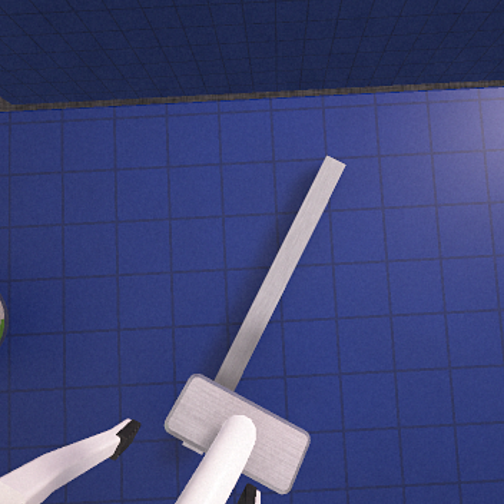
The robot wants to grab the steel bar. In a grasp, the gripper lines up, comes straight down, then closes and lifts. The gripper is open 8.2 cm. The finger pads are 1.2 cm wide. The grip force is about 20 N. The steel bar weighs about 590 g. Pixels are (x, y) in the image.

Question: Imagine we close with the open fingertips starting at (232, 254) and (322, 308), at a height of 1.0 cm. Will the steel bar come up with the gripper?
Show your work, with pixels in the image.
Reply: Way in: clear.
The fingers overlap it by 0.9 cm from their tips.
Width at the pads: 1.7 cm
Once gripped, the pads press on it about 5° from head-on.
Weight: about 590 g
Center of mass: (266, 300), 1.7 cm horizontally from the middle of where it's gripped
The pads can hold that.
Answer: Yes
